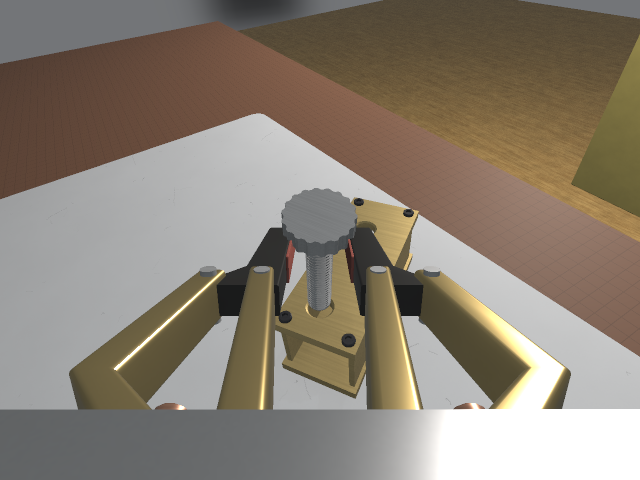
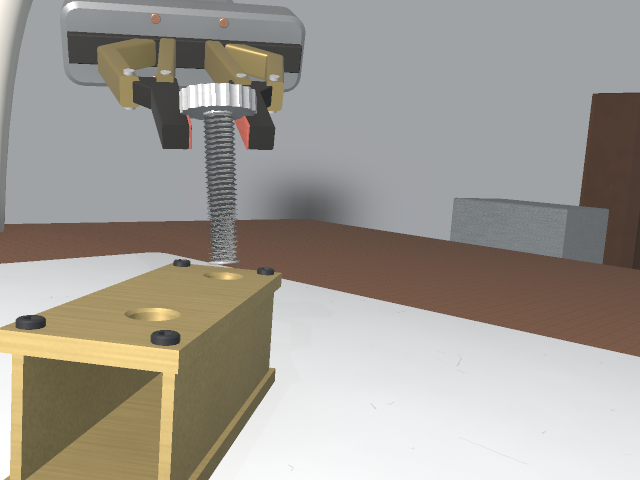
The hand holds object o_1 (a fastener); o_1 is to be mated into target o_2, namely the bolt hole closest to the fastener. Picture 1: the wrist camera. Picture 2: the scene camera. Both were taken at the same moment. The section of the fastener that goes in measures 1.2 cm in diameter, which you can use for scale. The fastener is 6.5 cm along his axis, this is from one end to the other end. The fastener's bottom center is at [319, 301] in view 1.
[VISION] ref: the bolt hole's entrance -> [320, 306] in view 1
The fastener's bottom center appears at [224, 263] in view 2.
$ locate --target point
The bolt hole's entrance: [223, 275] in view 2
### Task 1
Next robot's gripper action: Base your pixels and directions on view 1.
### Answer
Tilt the fastener's rear end 3.2 degrees left and 8.6 degrees to the far side, pivoting on its bottom. Then guide it straight in.
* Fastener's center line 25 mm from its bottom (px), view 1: [319, 273]
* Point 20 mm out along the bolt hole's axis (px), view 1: [317, 281]
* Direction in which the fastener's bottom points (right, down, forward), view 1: [0.00, 0.63, 0.77]
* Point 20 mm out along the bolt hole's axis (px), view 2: [226, 223]
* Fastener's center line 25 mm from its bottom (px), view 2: [221, 197]
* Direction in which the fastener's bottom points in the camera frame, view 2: [0.04, 1.00, 0.00]
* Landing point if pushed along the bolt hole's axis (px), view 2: [223, 275]
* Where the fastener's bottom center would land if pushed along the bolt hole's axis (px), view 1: [320, 306]
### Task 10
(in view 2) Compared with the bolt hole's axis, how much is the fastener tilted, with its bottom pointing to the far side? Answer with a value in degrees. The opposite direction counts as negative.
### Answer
-7.6
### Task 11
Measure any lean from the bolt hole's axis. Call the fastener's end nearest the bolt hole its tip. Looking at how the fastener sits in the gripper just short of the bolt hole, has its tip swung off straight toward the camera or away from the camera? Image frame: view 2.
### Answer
Its tip has swung 7.6° toward the camera.
